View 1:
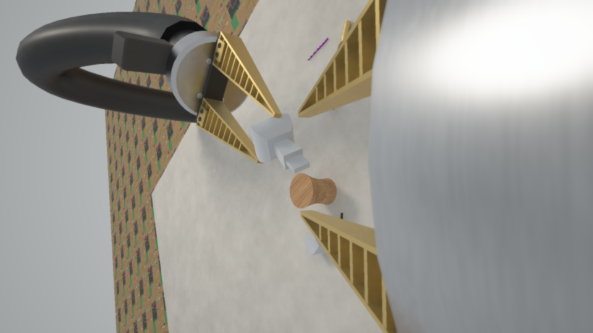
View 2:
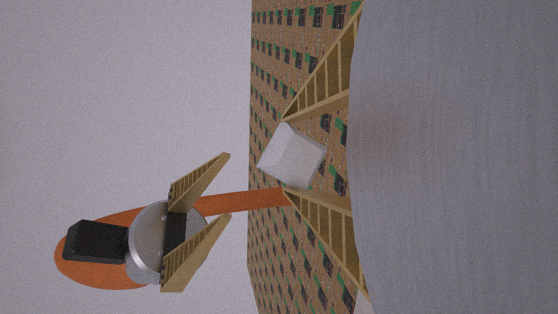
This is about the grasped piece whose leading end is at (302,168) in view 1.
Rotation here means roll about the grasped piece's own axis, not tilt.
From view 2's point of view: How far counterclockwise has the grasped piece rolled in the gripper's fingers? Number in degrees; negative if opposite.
-31

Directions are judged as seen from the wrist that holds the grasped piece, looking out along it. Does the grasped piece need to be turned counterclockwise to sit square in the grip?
Yes

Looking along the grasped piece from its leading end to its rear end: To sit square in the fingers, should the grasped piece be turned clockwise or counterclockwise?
Clockwise

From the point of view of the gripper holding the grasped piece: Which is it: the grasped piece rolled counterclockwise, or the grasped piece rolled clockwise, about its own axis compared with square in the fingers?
Clockwise
